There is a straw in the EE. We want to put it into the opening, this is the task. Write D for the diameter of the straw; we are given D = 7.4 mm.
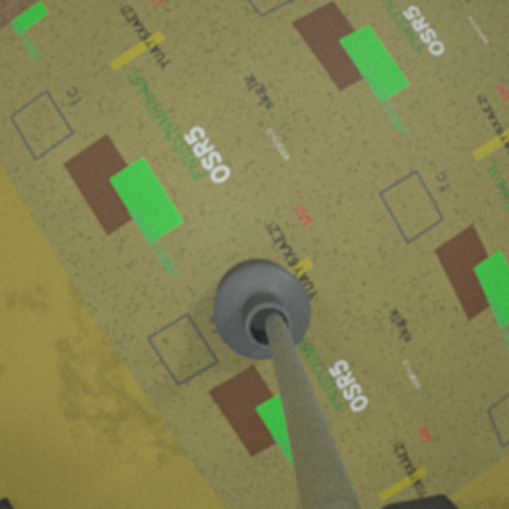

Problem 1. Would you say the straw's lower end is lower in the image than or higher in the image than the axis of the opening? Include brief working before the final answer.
Leading end at (274, 323), opening at (268, 326)
Gap along the axis ≈ 5.1 mm
Pushed straight in, it lands at (273, 320)
Its miss has a component of 5.9 px toward the top of the picture
Scale that way ≈ 2.51 px/mm
Offset = 5.9 / 2.51 = 2.4 mm
Final answer: Higher
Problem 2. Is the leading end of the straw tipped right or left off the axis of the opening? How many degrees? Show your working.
Leading end at (274, 323)
50 mm back along its center line: (284, 355)
If it were straight, that would be at (291, 355)
The difference has a component of 6.4 px left
At about 3.49 px/mm, that's 6.4 / 3.49 = 1.8 mm
Its back end leans asin(1.8 / 50) = 2° that way, so its leading end points right
Final answer: Right, 2°
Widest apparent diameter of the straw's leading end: 19 px
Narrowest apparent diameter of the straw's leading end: 19 px
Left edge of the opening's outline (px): (249, 326)
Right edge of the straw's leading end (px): (284, 323)
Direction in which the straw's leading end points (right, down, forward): [0.10, -0.12, 0.99]
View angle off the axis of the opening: 12°
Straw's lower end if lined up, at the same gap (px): (269, 329)
